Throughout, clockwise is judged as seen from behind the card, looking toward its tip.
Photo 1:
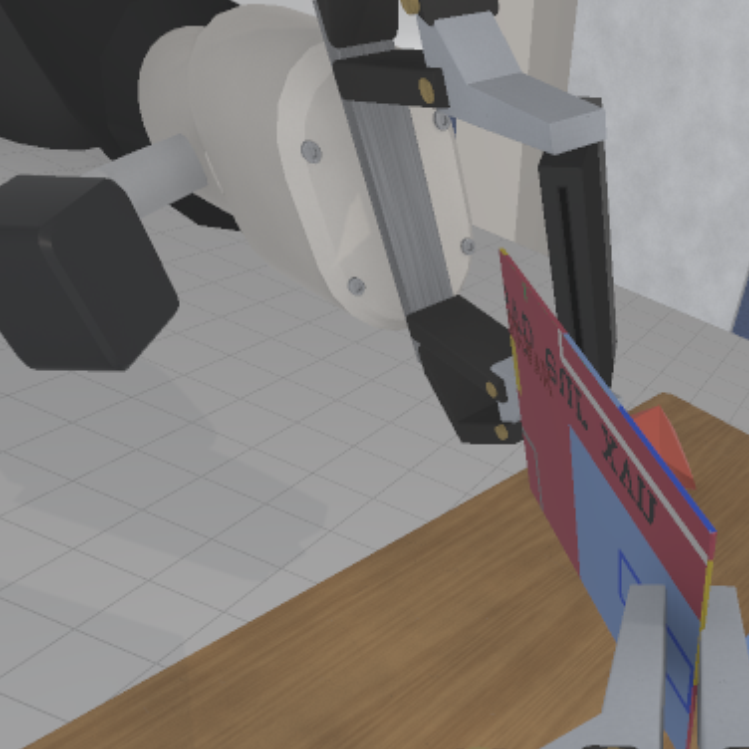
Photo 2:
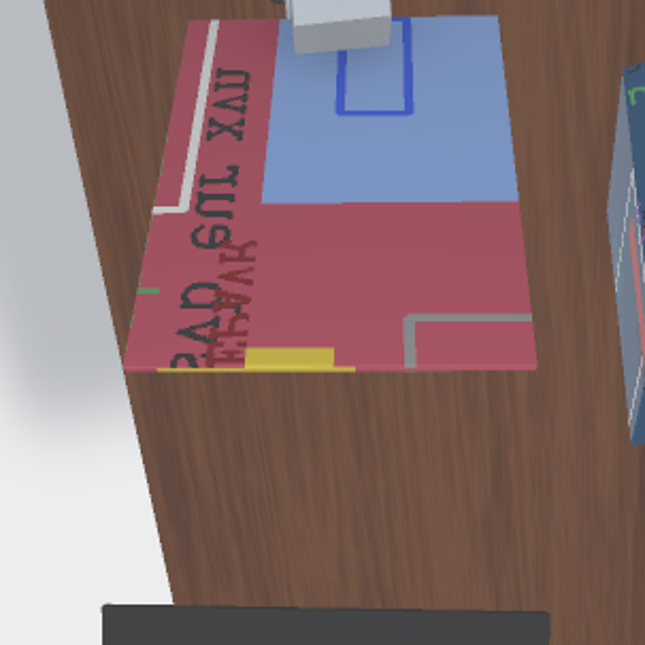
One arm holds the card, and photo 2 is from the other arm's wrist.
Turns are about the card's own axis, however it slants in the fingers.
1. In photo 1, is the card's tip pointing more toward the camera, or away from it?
away

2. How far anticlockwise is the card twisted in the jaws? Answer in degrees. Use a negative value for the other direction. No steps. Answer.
-3

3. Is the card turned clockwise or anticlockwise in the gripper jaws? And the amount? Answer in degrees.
clockwise, 3°

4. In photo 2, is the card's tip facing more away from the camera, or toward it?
toward
